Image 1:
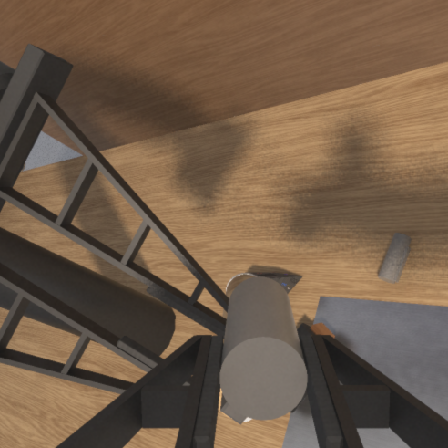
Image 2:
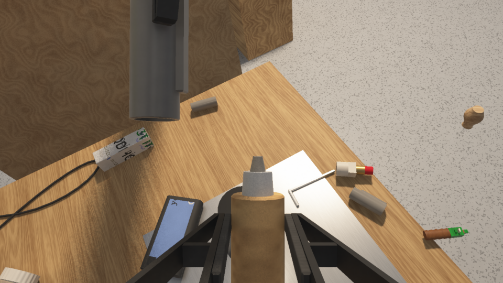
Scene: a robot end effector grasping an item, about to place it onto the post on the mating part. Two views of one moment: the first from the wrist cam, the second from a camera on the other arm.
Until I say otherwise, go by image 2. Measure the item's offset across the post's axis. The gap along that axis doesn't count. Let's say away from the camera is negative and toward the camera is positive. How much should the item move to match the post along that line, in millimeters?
-8.6 mm

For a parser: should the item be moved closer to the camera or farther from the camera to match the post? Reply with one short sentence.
It should be moved farther from the camera.

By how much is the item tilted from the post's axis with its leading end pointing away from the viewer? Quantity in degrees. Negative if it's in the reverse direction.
0

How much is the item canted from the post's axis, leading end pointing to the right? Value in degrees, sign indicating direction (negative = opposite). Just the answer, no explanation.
0

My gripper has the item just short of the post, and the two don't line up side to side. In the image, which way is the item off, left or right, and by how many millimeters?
Left, 33.4 mm

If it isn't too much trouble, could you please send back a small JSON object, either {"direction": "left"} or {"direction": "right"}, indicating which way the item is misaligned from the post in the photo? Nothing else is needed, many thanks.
{"direction": "left"}
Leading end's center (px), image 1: (259, 306)
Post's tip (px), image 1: (242, 414)
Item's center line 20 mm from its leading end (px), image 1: (261, 335)
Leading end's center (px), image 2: (155, 119)
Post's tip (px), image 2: (257, 156)
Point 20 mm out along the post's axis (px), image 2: (257, 99)
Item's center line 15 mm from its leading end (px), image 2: (155, 71)
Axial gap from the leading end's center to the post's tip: 11.6 mm
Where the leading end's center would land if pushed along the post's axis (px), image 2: (154, 157)
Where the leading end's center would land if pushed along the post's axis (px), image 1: (258, 293)

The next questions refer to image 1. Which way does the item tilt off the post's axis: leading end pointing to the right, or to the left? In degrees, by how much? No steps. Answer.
0°

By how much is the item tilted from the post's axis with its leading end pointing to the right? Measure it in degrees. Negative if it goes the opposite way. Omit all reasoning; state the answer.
0
